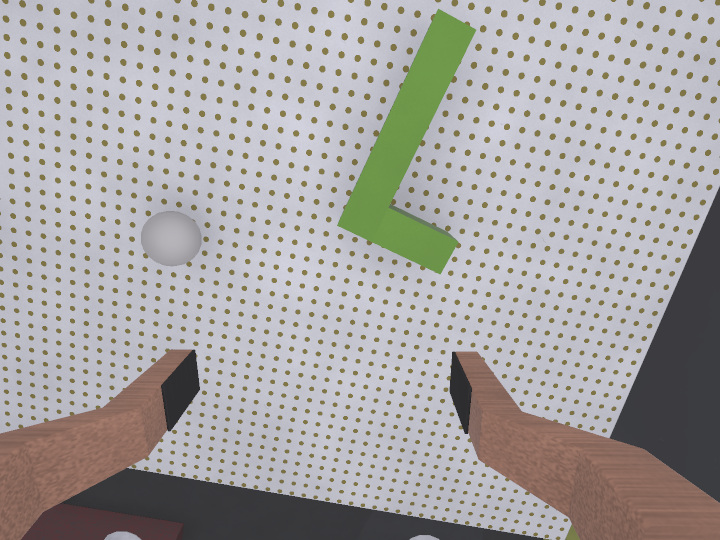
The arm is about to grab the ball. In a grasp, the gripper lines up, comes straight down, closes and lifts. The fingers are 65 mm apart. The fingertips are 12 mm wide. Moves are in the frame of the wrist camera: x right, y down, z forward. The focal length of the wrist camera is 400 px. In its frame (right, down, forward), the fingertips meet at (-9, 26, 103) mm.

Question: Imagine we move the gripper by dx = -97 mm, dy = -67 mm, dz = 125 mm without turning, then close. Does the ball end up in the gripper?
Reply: No.

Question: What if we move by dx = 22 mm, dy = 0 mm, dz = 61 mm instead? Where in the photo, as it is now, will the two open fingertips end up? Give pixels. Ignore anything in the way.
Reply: (311, 332) and (470, 333)

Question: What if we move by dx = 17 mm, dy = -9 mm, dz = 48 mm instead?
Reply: (293, 314) and (466, 315)

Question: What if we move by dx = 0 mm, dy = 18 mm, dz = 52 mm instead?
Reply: (252, 383) and (420, 384)

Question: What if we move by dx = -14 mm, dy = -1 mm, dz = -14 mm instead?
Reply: (109, 381) and (403, 384)
